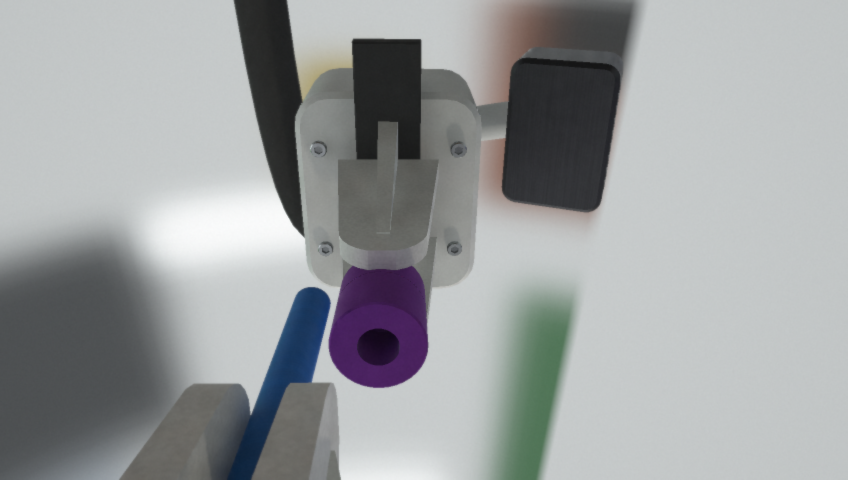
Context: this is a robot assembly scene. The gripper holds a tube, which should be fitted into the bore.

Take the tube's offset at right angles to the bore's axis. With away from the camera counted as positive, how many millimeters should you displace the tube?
10 mm

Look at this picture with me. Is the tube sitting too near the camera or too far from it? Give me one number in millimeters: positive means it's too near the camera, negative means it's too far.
+10 mm

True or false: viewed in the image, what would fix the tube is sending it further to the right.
True
